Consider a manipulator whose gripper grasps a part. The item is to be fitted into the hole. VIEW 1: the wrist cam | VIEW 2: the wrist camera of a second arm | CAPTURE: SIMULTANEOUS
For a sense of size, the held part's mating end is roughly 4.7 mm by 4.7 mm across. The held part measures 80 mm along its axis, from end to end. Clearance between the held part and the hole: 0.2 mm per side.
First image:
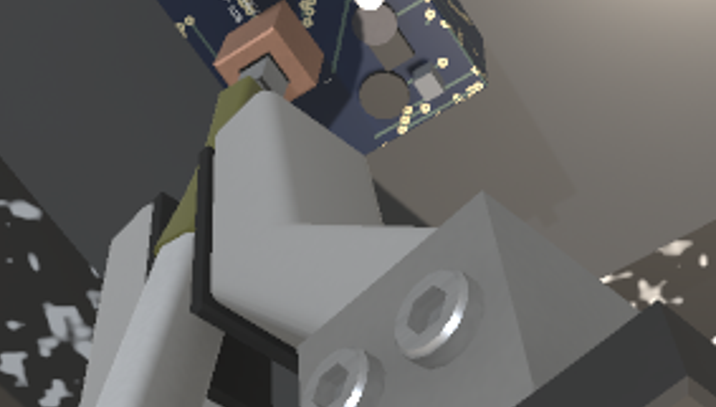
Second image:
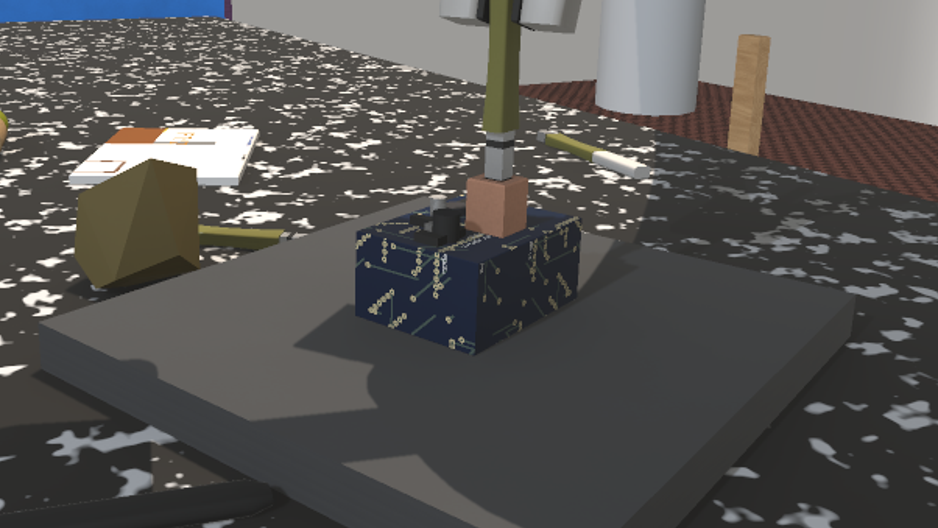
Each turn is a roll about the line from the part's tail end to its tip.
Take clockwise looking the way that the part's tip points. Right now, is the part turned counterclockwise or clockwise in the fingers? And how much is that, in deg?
Clockwise, 14 deg
